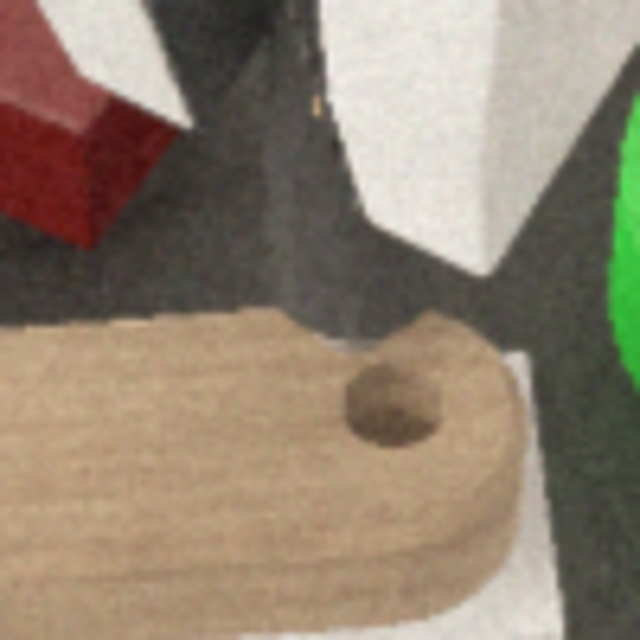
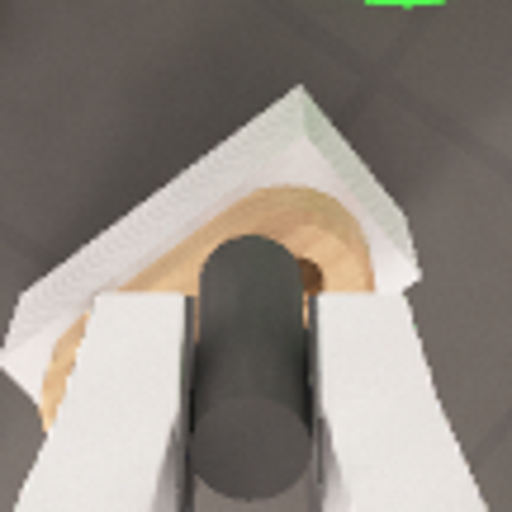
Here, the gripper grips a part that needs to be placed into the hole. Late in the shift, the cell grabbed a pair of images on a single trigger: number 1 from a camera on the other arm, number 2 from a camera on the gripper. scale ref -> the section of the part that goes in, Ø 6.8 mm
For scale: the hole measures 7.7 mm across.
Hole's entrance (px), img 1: (393, 404)
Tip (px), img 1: (354, 321)
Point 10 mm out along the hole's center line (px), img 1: (396, 314)
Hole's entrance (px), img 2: (294, 284)
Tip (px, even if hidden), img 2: (250, 264)
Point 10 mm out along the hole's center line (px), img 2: (297, 316)
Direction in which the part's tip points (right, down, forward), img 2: [0.00, -0.43, 0.91]
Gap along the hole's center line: 1.9 mm
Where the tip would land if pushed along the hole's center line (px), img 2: (250, 259)
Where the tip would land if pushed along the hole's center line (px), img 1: (354, 338)
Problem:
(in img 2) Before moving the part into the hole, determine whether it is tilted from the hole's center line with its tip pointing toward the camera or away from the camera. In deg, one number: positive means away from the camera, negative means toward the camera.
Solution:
0.0
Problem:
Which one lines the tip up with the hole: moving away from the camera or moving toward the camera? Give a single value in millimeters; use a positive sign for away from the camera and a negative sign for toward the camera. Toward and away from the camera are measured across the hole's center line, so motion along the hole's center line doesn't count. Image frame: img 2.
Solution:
3.6
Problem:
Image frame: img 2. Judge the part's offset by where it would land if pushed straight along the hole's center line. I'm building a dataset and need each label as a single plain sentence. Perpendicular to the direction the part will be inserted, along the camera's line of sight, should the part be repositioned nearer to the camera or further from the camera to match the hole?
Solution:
It should be repositioned further from the camera.
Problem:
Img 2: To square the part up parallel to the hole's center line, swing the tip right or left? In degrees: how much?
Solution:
0.0 degrees
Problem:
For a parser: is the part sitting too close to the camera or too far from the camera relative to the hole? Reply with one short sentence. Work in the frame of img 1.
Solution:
It is too far from the camera.
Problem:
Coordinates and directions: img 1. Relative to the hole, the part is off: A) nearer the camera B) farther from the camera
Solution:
B
